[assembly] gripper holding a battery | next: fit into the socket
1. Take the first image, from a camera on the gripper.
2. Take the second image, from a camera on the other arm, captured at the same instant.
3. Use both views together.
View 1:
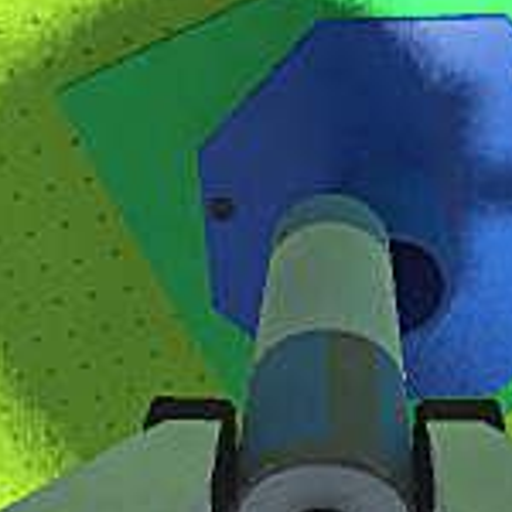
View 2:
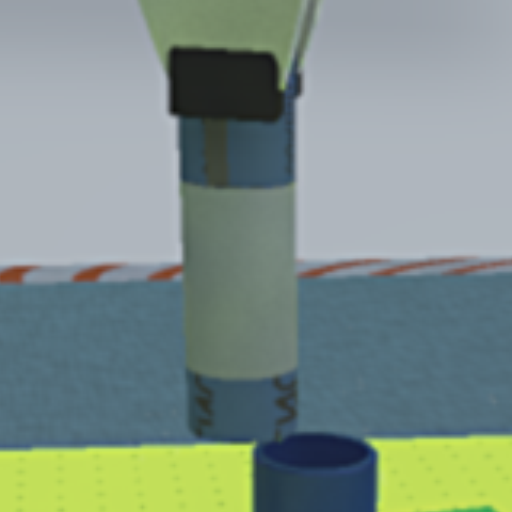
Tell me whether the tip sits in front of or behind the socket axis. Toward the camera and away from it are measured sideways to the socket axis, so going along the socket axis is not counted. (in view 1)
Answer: in front
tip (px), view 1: (330, 246)
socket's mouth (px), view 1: (389, 289)
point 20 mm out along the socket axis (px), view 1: (395, 351)
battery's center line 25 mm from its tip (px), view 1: (328, 325)
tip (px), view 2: (243, 428)
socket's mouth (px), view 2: (315, 451)
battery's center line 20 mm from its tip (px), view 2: (240, 312)
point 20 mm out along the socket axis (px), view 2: (317, 341)
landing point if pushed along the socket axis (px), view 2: (243, 466)
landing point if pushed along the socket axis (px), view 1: (331, 228)
